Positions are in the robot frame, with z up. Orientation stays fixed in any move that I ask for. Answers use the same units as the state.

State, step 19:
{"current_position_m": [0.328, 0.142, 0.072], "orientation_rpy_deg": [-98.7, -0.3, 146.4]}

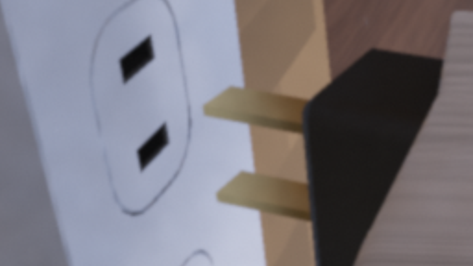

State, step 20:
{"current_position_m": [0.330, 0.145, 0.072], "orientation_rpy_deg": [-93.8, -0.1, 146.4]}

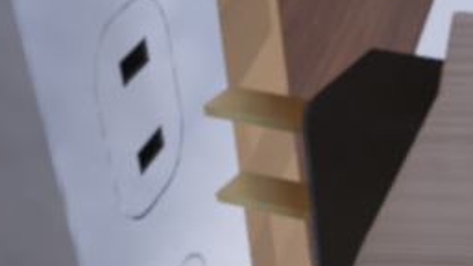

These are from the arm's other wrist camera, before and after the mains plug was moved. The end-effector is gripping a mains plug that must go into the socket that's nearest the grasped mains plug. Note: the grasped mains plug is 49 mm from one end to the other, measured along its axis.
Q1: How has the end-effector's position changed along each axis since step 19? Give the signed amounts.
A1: [0.002, 0.003, 0.000]

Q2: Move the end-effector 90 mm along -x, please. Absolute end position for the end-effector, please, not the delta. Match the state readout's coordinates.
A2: [0.240, 0.145, 0.072]
